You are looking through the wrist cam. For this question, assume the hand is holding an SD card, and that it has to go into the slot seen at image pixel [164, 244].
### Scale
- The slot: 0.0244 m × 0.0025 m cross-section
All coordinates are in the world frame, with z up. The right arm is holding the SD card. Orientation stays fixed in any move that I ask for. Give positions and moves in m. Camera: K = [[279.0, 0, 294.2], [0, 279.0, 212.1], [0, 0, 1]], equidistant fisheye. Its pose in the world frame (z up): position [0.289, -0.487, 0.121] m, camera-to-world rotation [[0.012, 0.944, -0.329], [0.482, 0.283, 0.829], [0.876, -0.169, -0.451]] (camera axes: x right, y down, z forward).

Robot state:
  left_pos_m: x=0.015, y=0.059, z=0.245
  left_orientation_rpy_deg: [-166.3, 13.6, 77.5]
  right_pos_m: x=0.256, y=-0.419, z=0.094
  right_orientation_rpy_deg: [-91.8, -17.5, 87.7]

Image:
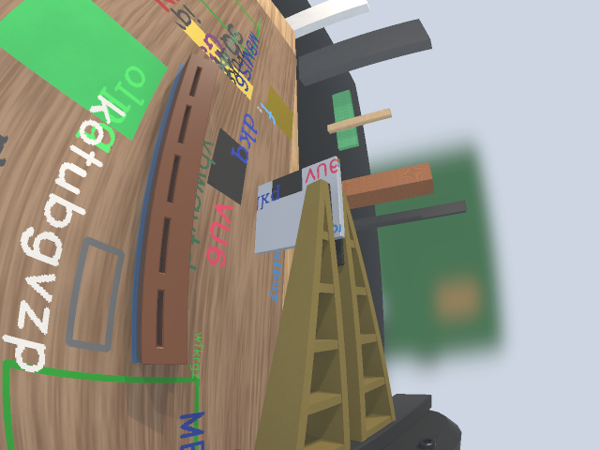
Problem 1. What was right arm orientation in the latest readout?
[-91.8, -17.5, 87.7]

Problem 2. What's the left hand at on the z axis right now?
0.245 m

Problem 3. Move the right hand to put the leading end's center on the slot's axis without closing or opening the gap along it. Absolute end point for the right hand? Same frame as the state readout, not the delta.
x=0.261, y=-0.438, z=0.086
